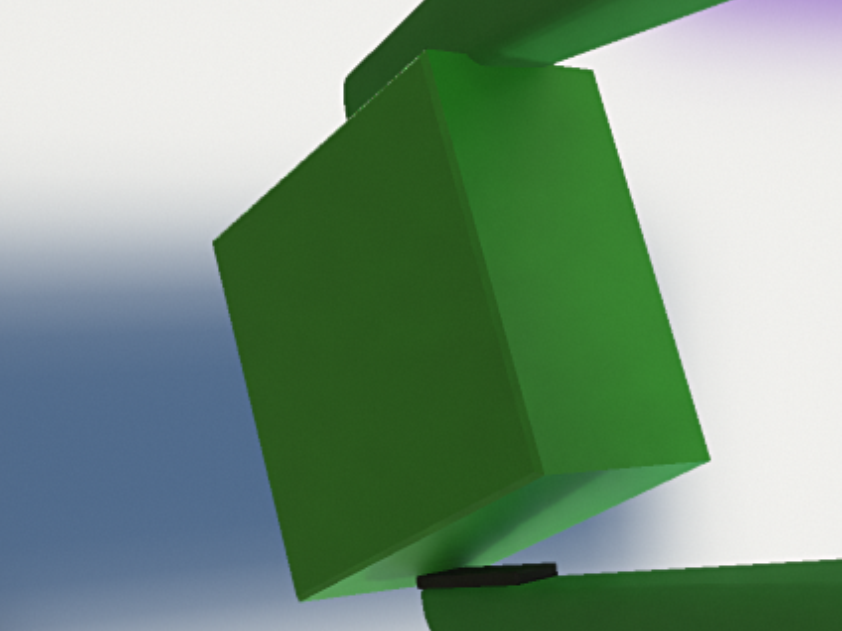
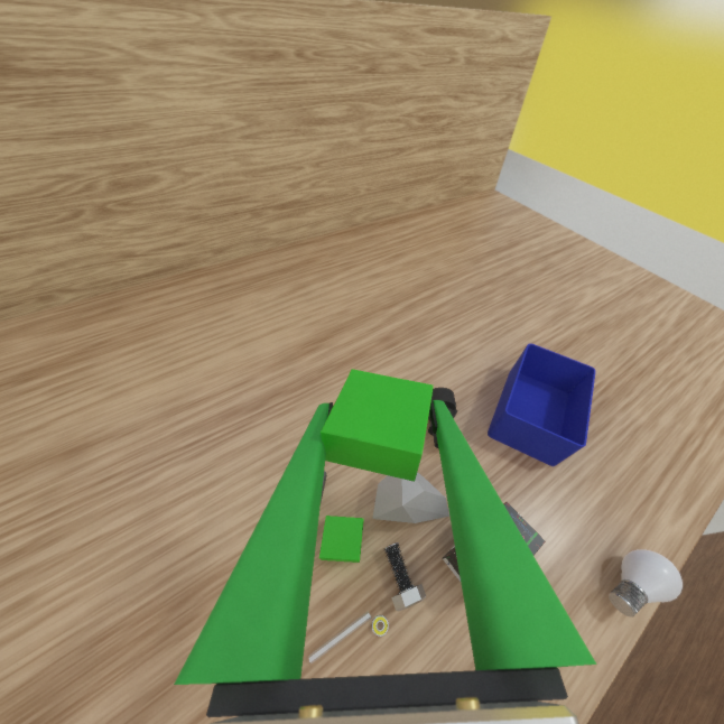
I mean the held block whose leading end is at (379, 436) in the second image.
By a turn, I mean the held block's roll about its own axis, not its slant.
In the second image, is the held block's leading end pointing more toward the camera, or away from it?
Away
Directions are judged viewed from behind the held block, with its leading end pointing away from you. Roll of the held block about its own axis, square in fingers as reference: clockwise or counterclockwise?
Clockwise
